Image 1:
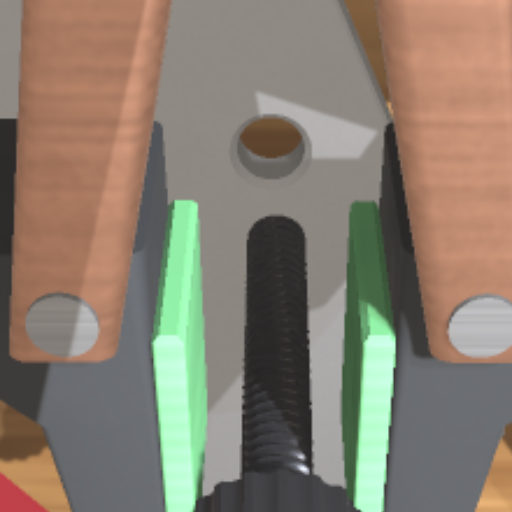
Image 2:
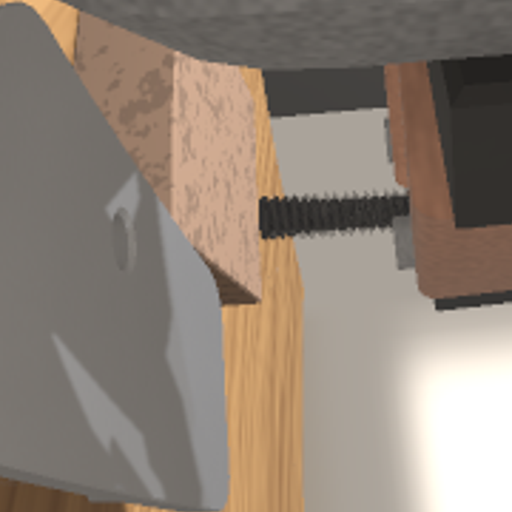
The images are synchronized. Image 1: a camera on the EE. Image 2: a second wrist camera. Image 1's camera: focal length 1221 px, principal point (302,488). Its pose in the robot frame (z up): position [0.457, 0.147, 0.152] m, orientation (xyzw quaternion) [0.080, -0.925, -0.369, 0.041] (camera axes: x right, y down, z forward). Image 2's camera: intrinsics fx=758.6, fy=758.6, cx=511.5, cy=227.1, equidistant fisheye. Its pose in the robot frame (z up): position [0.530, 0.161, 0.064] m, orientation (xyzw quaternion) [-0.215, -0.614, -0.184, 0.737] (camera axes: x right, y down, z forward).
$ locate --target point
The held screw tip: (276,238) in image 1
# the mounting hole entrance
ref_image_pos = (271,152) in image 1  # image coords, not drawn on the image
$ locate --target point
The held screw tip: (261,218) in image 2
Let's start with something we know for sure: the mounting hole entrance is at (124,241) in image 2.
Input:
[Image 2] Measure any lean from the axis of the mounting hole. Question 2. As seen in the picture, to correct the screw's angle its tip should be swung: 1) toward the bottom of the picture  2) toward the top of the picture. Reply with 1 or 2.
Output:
1

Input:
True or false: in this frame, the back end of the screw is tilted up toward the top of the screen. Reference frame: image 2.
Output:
False

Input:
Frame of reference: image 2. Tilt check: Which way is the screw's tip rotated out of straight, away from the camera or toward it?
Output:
The tip is rotated 2° toward the camera.

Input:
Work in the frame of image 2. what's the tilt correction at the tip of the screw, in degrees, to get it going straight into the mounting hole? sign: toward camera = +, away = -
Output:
-2°

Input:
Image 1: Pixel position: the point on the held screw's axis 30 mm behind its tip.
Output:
(276,450)

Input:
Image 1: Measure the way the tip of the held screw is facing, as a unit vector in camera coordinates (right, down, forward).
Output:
[-0.02, -0.72, 0.69]

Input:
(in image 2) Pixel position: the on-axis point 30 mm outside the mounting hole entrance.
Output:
(342,220)

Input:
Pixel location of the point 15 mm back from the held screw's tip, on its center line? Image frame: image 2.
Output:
(375,212)

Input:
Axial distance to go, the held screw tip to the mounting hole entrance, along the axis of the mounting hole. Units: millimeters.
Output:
19 mm

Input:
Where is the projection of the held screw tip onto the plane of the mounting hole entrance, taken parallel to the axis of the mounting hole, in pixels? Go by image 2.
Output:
(123,232)

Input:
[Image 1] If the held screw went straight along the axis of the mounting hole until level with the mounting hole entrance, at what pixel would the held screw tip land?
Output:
(276,143)
